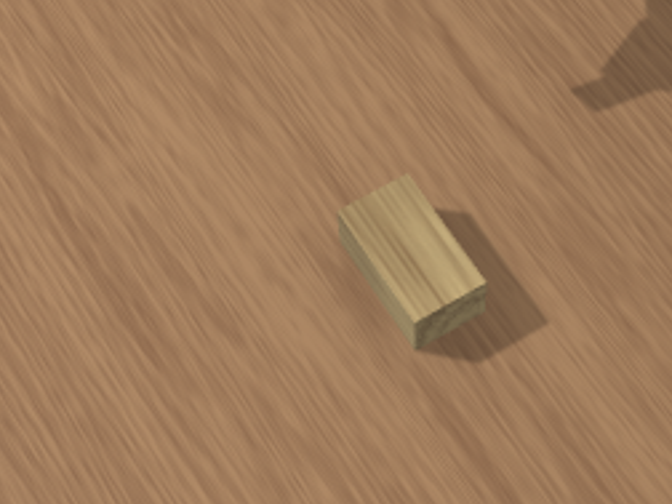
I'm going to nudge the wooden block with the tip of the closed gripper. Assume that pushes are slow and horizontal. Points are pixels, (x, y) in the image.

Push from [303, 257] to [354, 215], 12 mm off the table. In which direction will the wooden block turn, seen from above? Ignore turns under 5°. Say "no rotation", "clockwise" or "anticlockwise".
clockwise
